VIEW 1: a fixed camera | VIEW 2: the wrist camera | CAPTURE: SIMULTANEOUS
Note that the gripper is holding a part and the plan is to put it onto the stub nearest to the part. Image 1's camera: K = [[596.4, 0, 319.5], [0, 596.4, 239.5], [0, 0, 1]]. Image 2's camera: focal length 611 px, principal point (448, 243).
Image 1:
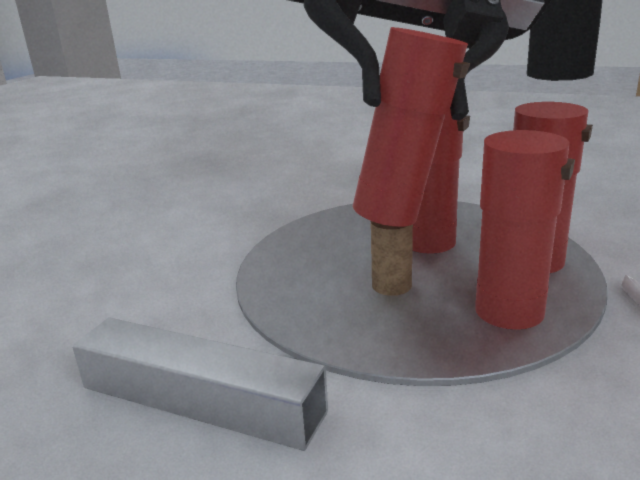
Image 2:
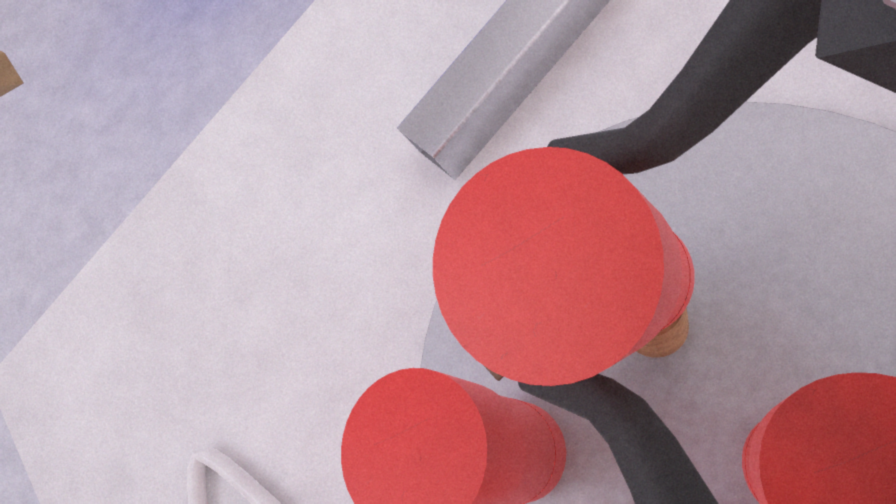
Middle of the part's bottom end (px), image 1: (384, 212)
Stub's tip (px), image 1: (391, 220)
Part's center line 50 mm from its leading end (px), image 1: (414, 94)
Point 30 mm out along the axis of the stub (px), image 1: (391, 153)
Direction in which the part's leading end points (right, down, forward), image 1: [-0.19, 0.89, 0.41]
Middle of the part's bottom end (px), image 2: (630, 276)
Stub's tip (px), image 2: (643, 299)
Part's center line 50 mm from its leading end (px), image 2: (579, 269)
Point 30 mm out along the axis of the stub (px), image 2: (629, 264)
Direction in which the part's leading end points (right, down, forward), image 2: [0.42, 0.07, 0.90]
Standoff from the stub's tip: 5 mm
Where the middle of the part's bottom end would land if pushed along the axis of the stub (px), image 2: (632, 282)
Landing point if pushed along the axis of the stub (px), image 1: (384, 224)
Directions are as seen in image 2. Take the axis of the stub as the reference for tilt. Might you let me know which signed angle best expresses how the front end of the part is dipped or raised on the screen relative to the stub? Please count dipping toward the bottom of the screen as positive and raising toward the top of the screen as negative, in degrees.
-13°
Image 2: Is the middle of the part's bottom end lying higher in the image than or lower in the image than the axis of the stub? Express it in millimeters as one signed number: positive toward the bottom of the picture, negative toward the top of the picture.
-4
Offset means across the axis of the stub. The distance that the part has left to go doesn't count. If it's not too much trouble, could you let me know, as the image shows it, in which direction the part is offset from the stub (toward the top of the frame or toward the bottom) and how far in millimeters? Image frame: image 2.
Toward the top of the frame, 4 mm
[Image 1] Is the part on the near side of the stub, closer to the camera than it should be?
Yes
